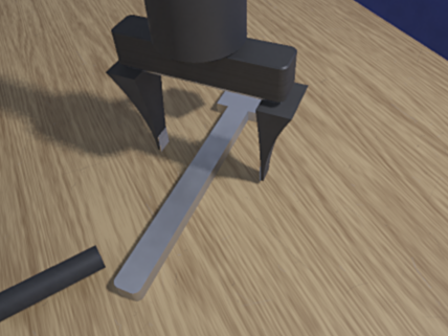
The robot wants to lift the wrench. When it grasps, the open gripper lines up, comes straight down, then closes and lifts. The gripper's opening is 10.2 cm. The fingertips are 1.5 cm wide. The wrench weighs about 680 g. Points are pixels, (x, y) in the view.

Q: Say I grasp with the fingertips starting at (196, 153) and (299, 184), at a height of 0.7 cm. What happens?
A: It's held firmly, and lifts cleanly.
